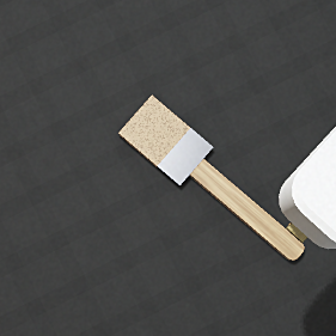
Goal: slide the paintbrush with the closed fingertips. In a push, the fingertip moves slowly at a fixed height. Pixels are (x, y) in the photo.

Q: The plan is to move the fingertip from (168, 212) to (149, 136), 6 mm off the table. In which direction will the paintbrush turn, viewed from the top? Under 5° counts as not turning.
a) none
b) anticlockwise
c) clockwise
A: c
